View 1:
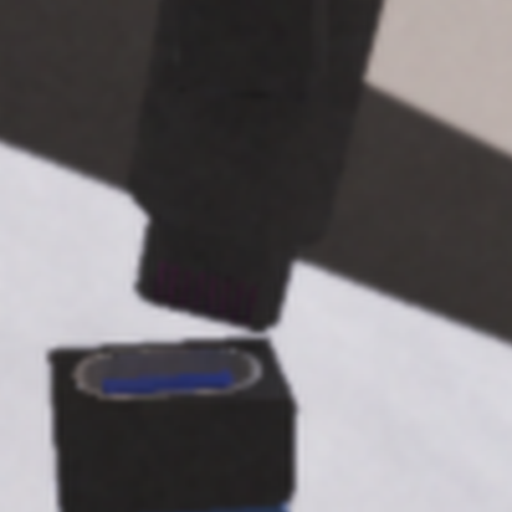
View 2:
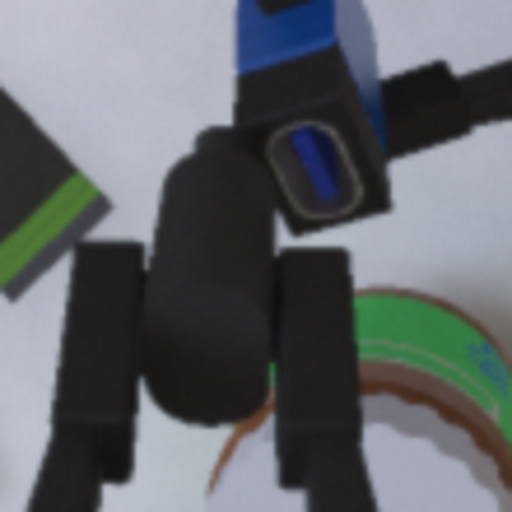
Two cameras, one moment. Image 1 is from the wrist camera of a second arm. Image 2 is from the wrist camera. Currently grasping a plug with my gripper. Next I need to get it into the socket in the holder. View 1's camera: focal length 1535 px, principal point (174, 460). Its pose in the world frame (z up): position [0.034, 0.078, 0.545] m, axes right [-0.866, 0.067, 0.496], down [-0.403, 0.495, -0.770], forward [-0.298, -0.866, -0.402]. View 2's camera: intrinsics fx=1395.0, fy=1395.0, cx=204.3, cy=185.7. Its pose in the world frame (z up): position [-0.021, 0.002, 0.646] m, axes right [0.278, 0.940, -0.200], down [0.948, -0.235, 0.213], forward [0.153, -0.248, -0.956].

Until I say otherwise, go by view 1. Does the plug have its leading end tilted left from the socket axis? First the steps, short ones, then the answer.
Leading end at (207, 305)
10 mm back along its center line: (232, 185)
If it were straight, that would be at (206, 182)
The difference has a component of 25.5 px right
At about 13.36 px/mm, that's 25.5 / 13.36 = 1.9 mm
Its rear end leans asin(1.9 / 10) = 11° that way, so its leading end points left
=> Yes
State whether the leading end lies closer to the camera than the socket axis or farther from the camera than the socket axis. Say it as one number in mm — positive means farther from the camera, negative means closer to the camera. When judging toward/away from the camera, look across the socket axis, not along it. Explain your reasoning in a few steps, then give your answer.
View 1: leading end at (207, 305), socket at (167, 371)
View 2: leading end at (224, 174), socket at (315, 171)
Let g be the gap along the axis, d the offset away from view 1's camera, and s the offset to the right in view 1
s ≈ 3.0 mm
In view 1 it looks 5.1 mm out along the axis: 0.9 g + 0.45 d - 0.01 s = 5.1
In view 2 it looks -9.5 mm across the axis (right is positive): -0.98 d - 0.19 s = -9.5
Solving: g = 1.1 mm, d = 9.1 mm
=> 9.1
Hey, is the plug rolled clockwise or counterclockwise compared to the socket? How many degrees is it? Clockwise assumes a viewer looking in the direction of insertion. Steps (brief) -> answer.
Across its leading end, its midline runs from (134, 286) to (280, 324)
Matched to the socket, that would run from (132, 296) to (280, 313)
So it's rolled about 19° clockwise
=> 19° clockwise
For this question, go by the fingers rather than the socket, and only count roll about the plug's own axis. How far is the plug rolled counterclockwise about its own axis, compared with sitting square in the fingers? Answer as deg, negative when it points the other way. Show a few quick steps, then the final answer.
Across its leading end, its midline runs from (134, 286) to (280, 324)
Square in the fingers, that would run from (135, 283) to (279, 326)
So it's rolled about 5° counterclockwise
=> 5
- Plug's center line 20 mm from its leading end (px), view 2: (213, 284)
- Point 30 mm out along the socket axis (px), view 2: (325, 394)
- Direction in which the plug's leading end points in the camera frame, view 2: [0.06, -0.51, 0.86]
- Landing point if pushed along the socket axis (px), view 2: (224, 166)
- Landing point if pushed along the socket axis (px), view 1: (207, 319)
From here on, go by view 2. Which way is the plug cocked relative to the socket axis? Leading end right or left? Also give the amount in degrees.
1° right
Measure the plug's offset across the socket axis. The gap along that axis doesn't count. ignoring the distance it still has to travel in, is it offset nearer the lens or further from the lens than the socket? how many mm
nearer the lens, 0.8 mm
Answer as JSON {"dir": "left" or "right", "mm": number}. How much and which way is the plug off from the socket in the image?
{"dir": "left", "mm": 9.5}
